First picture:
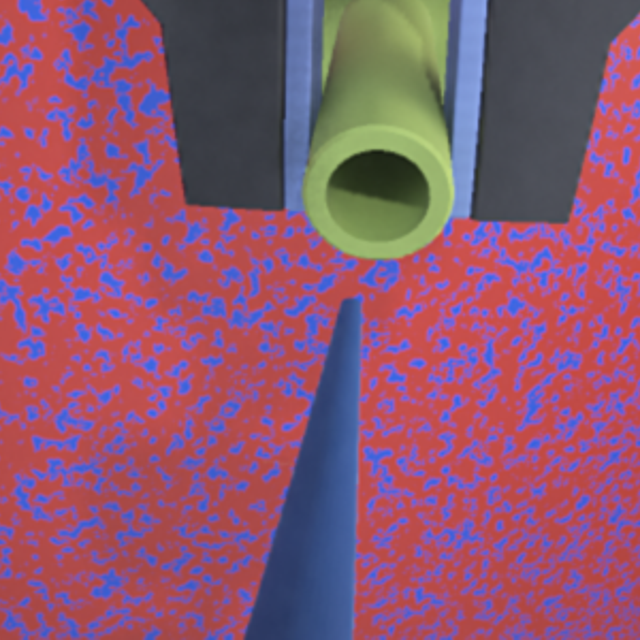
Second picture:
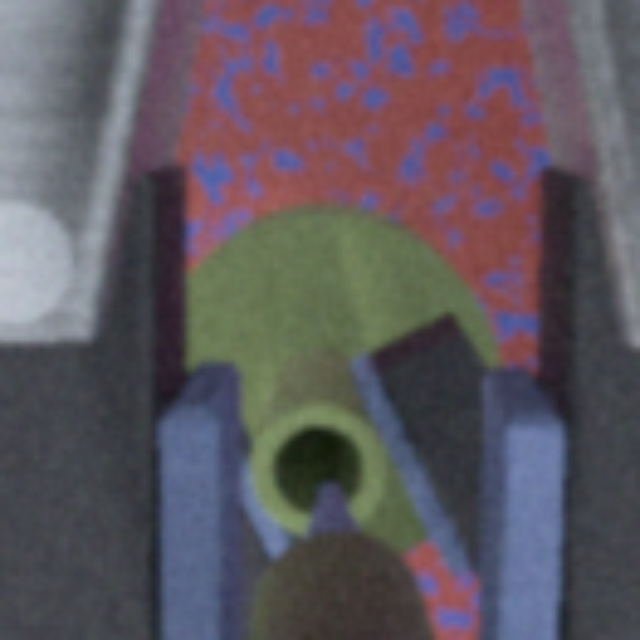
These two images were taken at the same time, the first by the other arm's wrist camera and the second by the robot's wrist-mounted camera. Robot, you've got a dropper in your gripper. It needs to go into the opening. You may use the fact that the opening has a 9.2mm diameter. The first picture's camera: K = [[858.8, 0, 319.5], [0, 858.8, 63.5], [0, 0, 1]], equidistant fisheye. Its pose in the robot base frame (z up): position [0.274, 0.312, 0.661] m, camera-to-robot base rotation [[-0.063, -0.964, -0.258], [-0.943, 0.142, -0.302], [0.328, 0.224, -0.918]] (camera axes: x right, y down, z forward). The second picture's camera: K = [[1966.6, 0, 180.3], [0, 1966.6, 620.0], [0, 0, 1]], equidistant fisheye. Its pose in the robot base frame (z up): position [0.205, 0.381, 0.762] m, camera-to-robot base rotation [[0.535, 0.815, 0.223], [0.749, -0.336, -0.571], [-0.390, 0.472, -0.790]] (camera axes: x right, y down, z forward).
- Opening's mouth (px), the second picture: (318, 470)
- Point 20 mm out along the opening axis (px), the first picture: (370, 333)
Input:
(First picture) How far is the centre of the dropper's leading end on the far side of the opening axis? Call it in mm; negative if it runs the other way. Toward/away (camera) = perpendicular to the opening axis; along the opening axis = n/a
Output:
0.4
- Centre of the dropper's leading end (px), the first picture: (350, 306)
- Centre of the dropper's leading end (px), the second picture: (329, 491)
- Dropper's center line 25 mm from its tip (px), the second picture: (333, 540)
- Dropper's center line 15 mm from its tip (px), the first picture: (328, 456)
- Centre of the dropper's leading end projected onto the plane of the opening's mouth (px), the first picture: (360, 199)
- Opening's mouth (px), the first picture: (377, 197)
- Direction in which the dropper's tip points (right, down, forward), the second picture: [0.06, -0.22, 0.97]
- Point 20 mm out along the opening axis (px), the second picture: (316, 509)
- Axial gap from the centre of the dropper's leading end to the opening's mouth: 16.4 mm
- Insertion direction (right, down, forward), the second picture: [0.08, -0.24, 0.97]
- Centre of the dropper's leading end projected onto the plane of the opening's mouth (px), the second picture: (330, 461)
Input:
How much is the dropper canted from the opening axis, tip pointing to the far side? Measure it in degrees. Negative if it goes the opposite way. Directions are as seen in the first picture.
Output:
-1
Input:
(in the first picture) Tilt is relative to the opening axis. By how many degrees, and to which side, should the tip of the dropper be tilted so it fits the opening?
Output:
2° to the left
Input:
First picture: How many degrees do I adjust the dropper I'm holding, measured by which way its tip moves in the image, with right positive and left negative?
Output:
-2°
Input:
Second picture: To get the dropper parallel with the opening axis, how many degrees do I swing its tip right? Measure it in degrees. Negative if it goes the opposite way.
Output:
1
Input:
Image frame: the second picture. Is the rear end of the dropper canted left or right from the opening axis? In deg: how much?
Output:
Right, 1 degree
